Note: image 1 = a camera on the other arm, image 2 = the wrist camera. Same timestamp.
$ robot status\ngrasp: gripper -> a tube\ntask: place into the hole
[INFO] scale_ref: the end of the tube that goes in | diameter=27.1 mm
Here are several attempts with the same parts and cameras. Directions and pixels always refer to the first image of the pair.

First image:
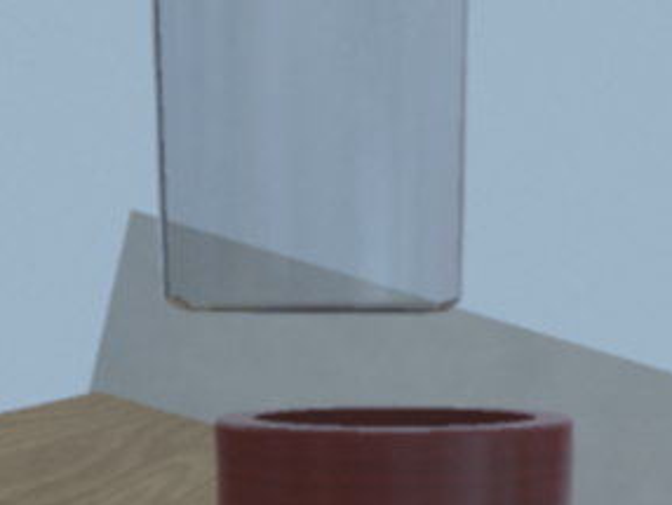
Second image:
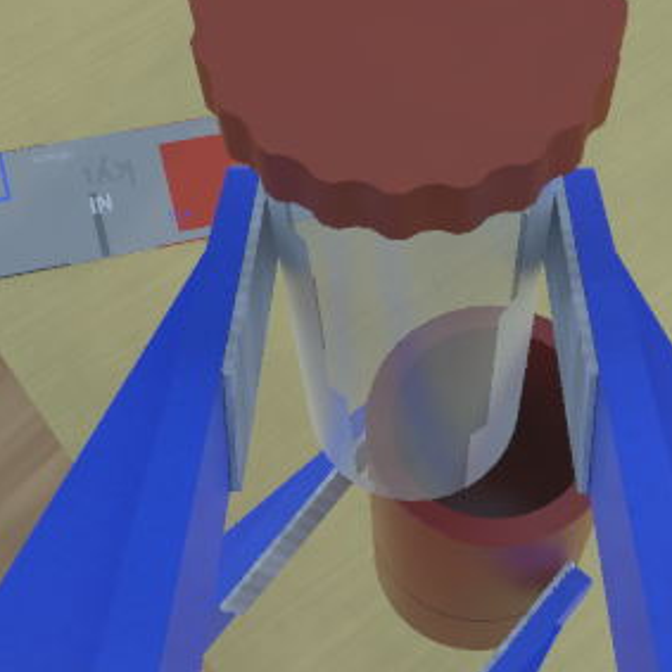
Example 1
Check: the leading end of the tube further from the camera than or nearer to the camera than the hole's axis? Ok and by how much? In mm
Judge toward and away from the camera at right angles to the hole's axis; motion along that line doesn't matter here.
Nearer, 7.9 mm
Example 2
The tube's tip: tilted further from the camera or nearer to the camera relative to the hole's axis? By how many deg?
Further, 1°
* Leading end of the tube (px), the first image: (313, 309)
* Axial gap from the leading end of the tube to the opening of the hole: 10.0 mm

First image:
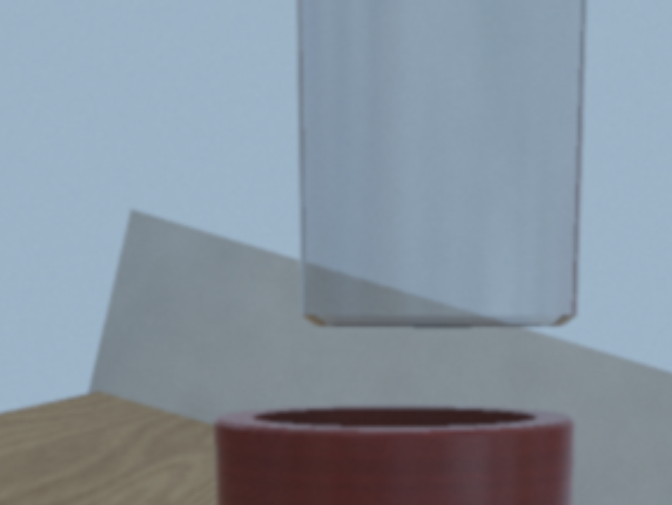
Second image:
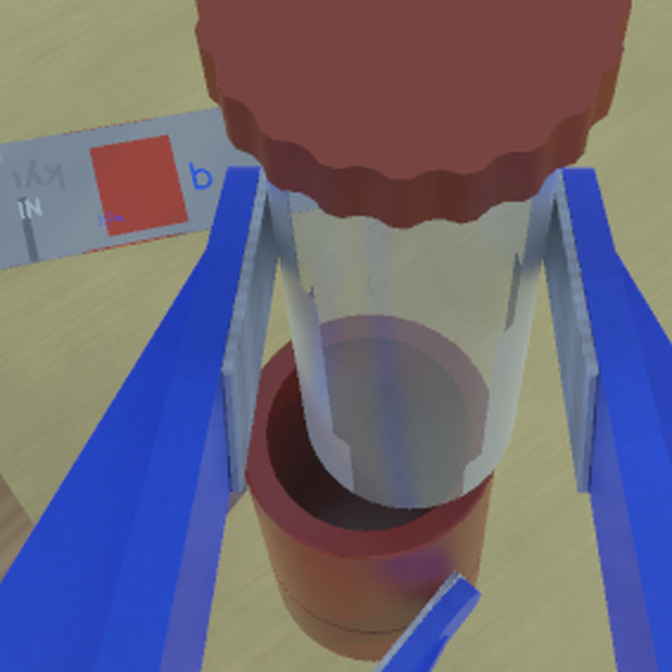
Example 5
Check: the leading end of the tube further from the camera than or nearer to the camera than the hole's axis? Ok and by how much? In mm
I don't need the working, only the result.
Further, 3.5 mm
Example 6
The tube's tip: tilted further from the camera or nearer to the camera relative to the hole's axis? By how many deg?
0°
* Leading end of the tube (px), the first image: (438, 325)
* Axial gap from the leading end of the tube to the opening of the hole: 8.5 mm

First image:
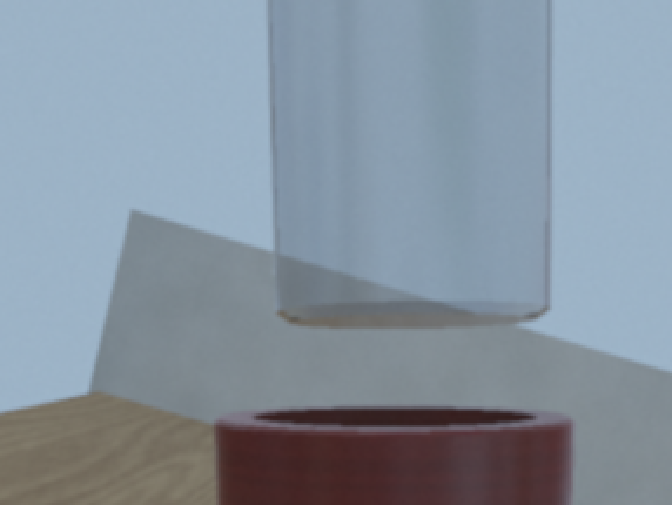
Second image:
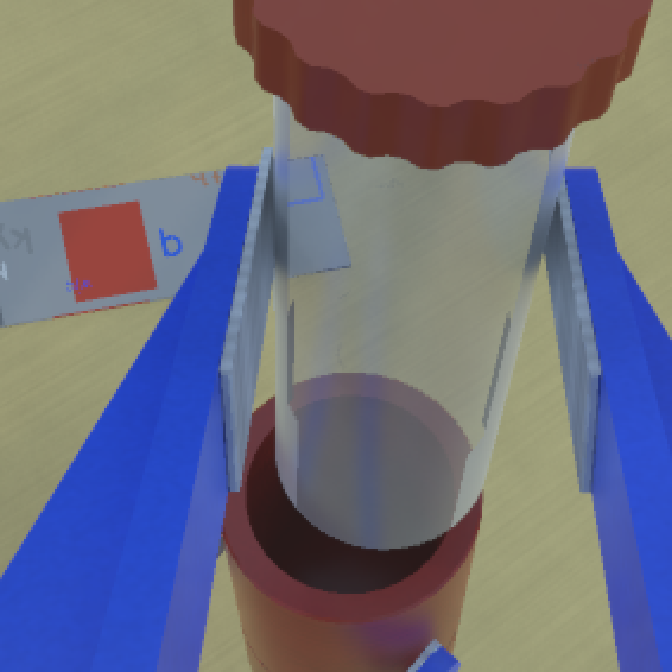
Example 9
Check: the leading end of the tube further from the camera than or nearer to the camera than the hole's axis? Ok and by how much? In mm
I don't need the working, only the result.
Further, 3.9 mm
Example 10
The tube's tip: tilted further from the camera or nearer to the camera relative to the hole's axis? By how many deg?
Nearer, 4°
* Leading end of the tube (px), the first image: (413, 321)
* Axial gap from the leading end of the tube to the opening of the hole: 8.9 mm

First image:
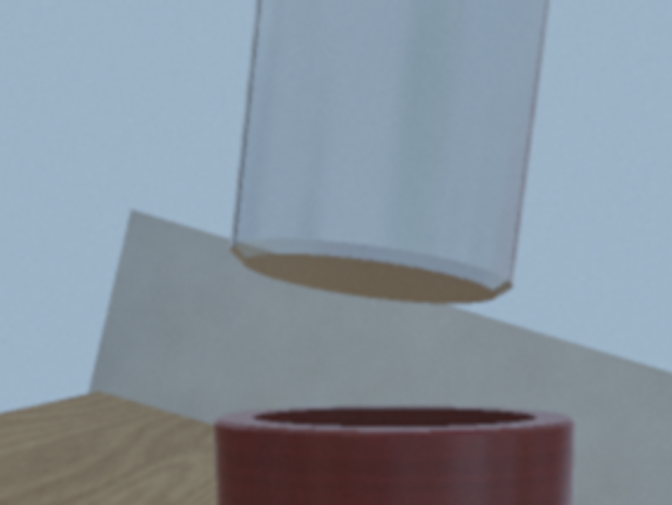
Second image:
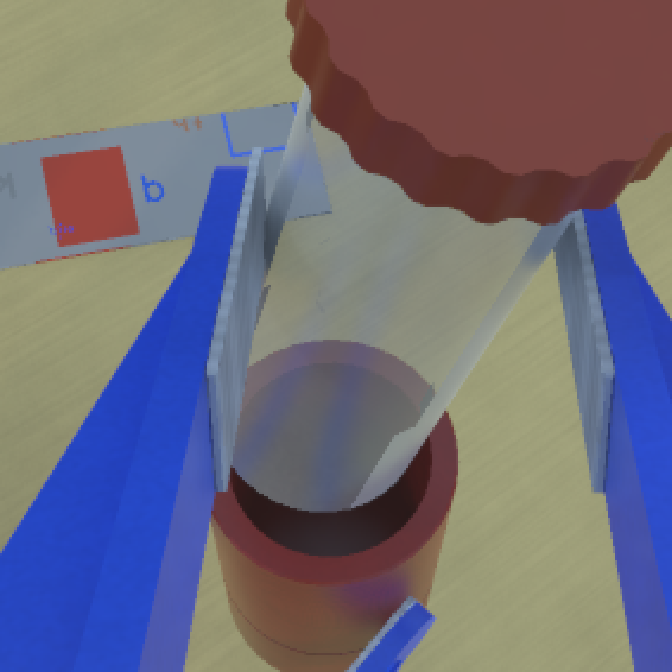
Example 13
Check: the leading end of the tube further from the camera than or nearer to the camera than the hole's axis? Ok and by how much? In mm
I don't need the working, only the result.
Nearer, 0.2 mm
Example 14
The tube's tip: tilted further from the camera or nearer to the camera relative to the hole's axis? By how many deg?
Nearer, 7°
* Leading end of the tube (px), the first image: (370, 280)
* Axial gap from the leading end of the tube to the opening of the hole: 12.7 mm

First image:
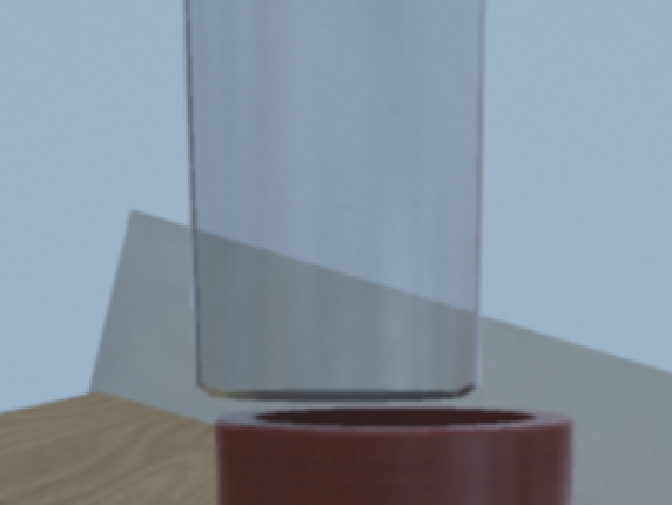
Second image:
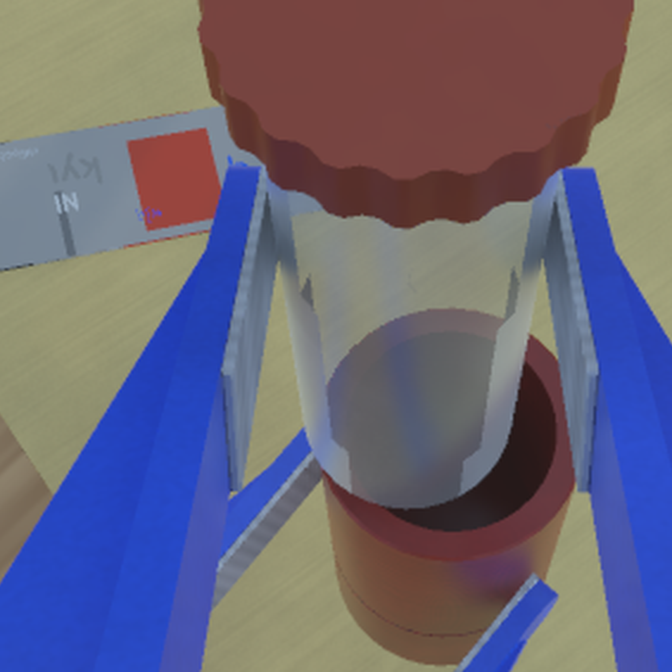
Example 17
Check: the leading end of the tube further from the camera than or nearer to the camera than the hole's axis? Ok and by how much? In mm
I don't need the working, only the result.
Nearer, 2.4 mm
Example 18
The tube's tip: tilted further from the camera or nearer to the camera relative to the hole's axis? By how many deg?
0°
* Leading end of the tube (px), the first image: (337, 395)
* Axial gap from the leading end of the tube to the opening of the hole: 2.2 mm

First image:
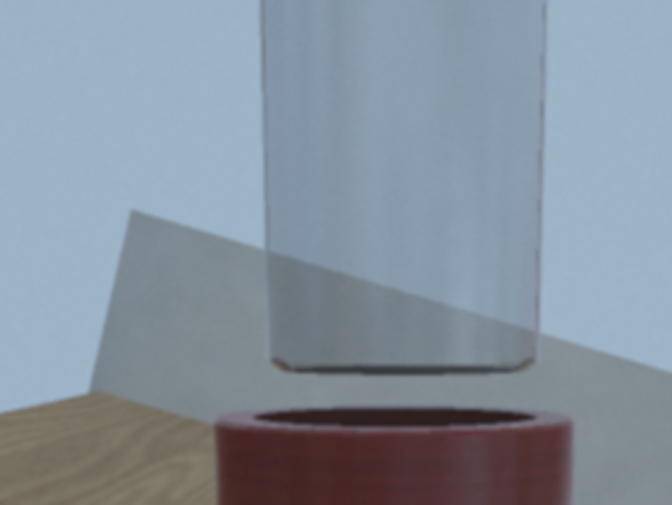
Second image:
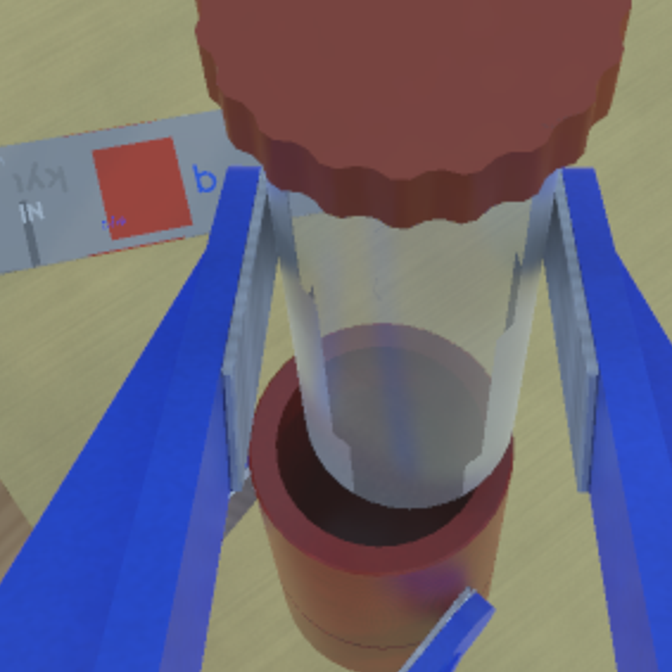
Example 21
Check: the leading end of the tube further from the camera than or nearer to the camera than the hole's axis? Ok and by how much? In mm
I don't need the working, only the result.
Further, 4.8 mm
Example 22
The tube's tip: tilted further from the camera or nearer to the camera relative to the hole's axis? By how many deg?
0°
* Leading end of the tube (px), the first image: (403, 370)
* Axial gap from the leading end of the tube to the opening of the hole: 4.2 mm
